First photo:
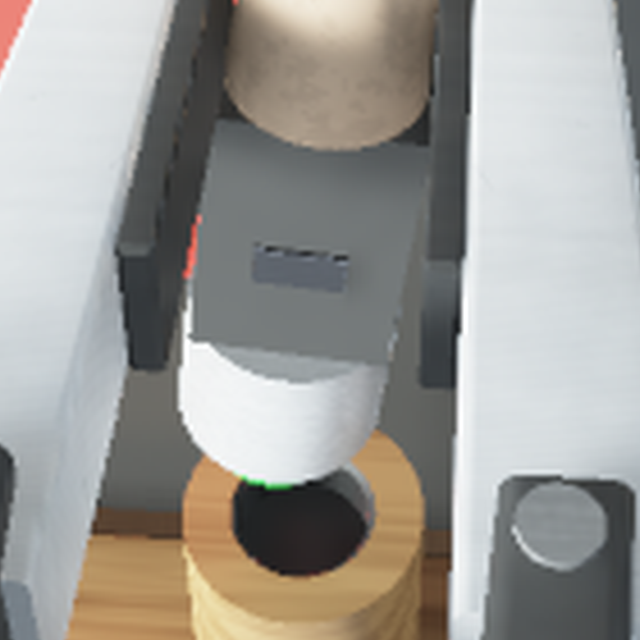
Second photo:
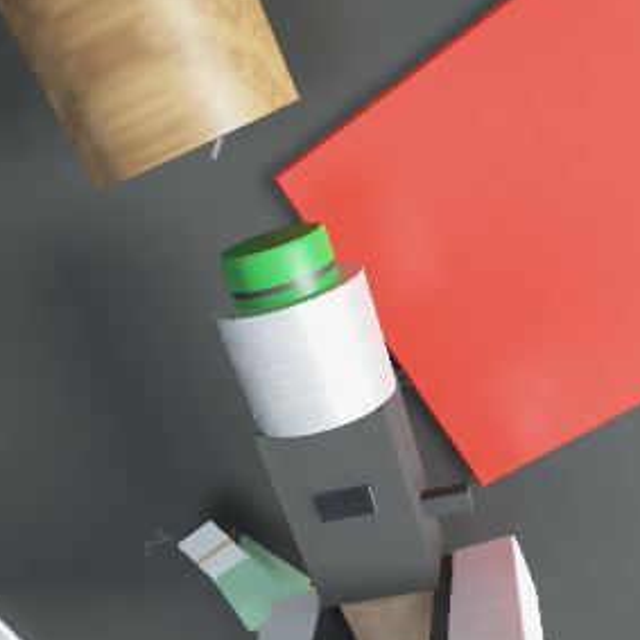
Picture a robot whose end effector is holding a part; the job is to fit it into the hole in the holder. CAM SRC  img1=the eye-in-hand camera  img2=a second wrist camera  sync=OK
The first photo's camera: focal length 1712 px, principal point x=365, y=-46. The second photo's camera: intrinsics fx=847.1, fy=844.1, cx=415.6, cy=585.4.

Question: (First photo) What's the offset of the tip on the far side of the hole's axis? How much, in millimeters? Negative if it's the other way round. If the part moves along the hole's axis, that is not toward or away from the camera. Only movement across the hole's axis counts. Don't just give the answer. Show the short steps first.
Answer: The first photo: tip at x=275, y=429, hole at x=303, y=510
The second photo: tip at x=270, y=239, hole at x=198, y=145
Let g be the gap along the axis, d the offset away from the first photo's camera, and s the offset to the right in the first photo
s ≈ -2.4 mm
In the first photo it looks 7.6 mm out along the axis: 0.53 g + 0.85 d + 0.01 s = 7.6
In the second photo it looks 11.9 mm out along the axis: 1.0 g = 11.9
Solving: g = 11.9 mm, d = 1.5 mm
So: +1.5
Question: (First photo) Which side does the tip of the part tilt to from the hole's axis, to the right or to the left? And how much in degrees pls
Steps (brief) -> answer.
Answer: Tip at x=275, y=429
50 mm back along its center line: x=328, y=62
If it were straight, that would be at x=255, y=58
The difference has a component of 72.8 px to the right
At about 12.75 px/mm, that's 72.8 / 12.75 = 5.7 mm
Its back end leans asin(5.7 / 50) = 7° that way, so its tip points to the left
So: 7° left
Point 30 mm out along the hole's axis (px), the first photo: x=296, y=325
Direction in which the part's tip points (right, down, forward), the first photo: [-0.12, 0.76, 0.64]
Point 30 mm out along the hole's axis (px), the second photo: x=314, y=387
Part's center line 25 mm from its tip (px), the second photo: x=335, y=429
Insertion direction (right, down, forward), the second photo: [-0.36, -0.78, -0.51]
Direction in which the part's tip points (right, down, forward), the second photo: [-0.26, -0.80, -0.54]
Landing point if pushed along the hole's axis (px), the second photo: x=222, y=134
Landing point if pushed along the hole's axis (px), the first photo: x=278, y=498
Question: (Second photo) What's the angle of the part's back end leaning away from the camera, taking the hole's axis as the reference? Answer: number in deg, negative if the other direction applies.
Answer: +2
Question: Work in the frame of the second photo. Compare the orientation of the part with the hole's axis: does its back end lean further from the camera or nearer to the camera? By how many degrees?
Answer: 2° further
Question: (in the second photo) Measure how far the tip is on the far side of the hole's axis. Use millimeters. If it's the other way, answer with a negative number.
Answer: +0.3
